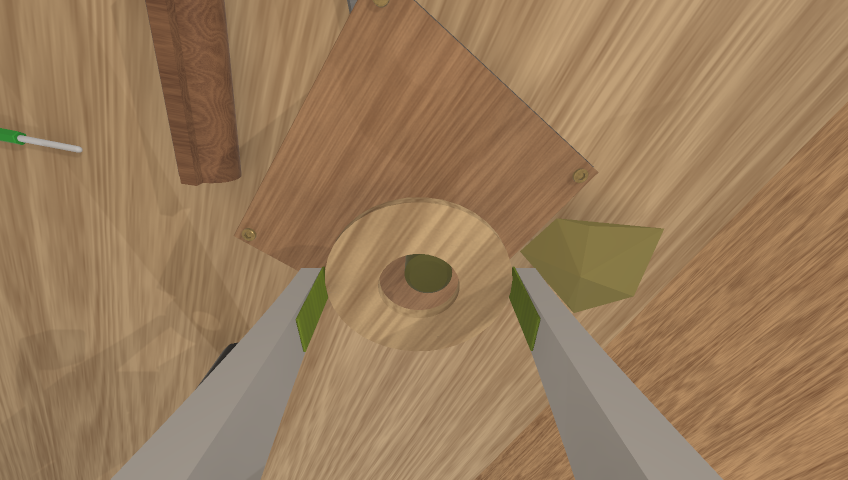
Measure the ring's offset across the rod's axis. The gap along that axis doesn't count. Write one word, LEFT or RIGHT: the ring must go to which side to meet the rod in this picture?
RIGHT
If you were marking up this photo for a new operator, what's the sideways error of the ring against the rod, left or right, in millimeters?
Left, 3 mm
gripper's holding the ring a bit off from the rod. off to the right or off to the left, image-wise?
to the left
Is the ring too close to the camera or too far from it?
Too close
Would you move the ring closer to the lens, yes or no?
No
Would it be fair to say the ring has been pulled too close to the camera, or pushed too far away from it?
pulled
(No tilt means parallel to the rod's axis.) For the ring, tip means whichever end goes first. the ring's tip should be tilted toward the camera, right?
no
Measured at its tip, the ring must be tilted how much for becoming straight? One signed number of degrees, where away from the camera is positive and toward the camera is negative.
+2°
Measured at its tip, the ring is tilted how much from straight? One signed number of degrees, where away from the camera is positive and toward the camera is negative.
-2°
